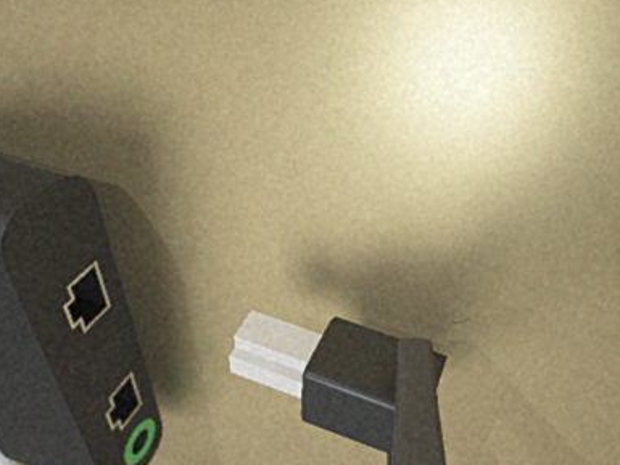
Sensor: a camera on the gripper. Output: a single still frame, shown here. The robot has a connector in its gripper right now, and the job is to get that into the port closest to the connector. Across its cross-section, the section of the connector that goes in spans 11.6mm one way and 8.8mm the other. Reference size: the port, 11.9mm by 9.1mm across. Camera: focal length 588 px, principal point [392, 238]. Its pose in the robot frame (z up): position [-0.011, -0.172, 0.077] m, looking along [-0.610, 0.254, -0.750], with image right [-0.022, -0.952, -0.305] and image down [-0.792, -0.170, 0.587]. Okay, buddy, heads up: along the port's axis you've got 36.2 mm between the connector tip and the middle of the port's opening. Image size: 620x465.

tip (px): [244, 341]
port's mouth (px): [89, 297]
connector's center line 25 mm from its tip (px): [366, 386]
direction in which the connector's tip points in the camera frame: [-0.94, -0.30, 0.15]
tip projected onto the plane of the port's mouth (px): [82, 290]
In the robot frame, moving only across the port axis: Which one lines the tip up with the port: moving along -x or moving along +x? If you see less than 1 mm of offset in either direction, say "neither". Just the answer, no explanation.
-x
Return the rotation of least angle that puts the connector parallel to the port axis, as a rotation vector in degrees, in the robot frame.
[0, 0, 4]
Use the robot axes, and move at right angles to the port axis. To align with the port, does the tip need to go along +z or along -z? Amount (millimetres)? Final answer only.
-z, 1.1 mm
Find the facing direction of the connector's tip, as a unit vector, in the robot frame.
[0.17, 0.99, 0.00]
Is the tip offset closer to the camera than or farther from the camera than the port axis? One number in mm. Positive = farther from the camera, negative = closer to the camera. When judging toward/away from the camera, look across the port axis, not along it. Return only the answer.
-3.1
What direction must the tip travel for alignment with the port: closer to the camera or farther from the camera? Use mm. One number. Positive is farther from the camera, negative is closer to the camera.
3.1
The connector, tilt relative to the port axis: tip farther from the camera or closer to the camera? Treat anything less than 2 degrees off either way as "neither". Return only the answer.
closer
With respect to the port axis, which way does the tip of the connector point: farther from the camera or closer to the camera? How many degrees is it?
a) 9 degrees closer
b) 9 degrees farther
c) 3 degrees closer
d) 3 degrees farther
c
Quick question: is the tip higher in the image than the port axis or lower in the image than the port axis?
higher
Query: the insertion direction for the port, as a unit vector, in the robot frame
[0.11, 0.99, 0.00]
